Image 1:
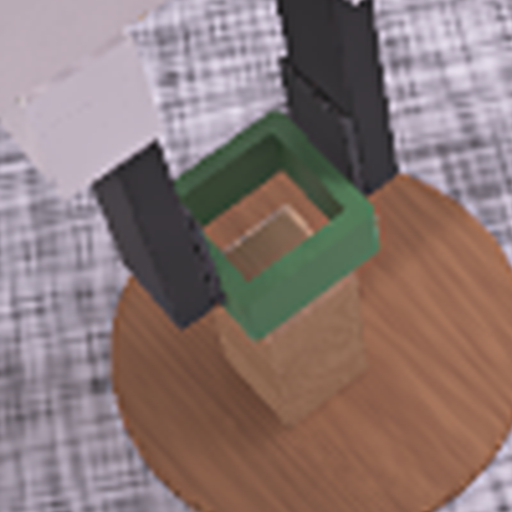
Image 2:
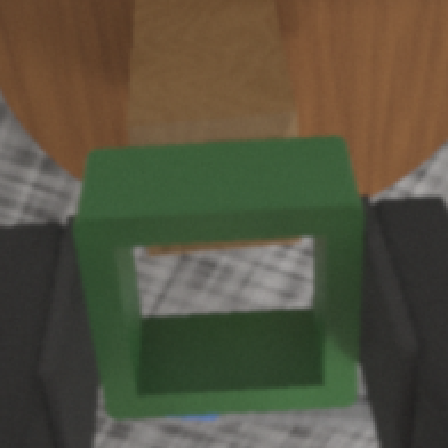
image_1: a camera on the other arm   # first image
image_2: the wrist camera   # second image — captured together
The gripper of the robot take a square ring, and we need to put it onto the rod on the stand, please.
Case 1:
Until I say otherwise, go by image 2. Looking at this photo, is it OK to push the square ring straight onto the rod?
Yes. It's lined up and straight, so push it straight on.

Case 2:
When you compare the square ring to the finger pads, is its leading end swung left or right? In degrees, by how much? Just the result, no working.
1° right
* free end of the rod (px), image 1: [276, 267]
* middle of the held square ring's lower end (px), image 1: [271, 242]
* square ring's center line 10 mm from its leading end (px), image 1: [263, 216]
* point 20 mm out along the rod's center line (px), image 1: [266, 218]
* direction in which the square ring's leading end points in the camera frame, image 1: [0.06, 0.58, 0.81]
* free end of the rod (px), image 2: [219, 196]
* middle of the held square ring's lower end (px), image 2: [223, 244]
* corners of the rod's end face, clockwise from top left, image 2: [143, 146], [284, 134], [288, 242], [160, 254]
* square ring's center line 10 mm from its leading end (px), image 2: [224, 295]
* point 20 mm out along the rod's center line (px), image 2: [226, 296]
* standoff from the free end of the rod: 10.4 mm
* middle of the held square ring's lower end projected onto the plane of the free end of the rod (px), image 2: [219, 196]
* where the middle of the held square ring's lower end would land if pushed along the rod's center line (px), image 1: [276, 267]
